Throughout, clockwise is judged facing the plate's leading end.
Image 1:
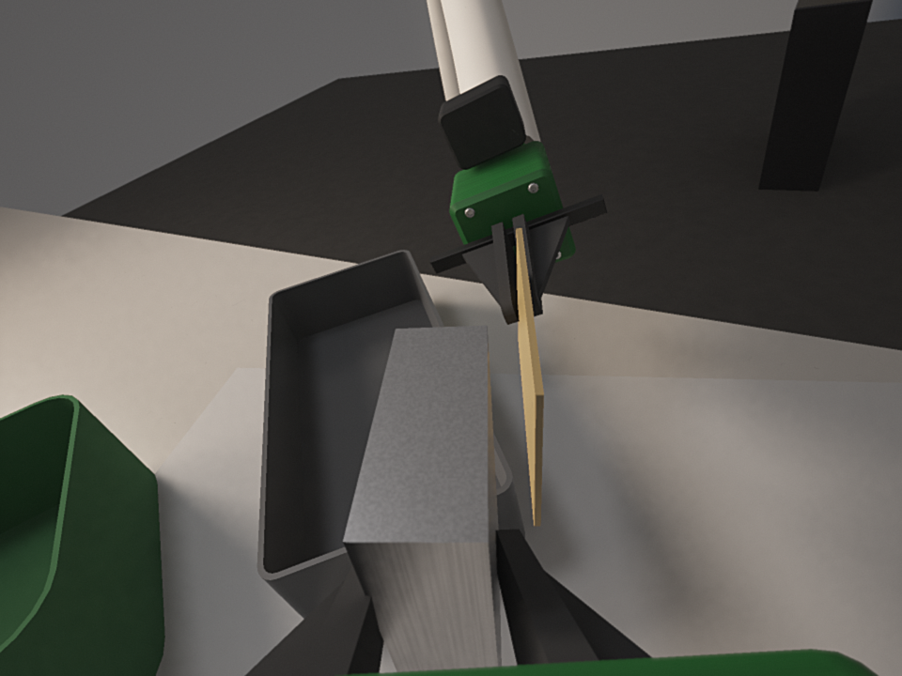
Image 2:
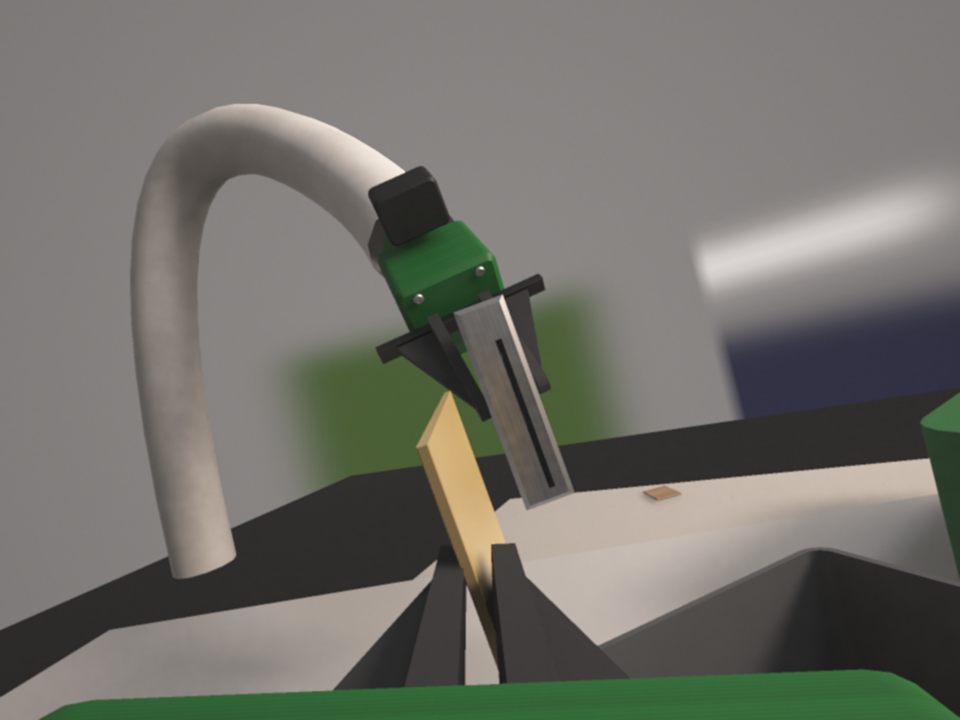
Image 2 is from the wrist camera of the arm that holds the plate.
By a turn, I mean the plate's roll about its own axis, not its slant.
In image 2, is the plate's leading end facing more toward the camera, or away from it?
Away

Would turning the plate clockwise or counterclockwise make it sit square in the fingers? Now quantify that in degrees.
Counterclockwise, 18 degrees
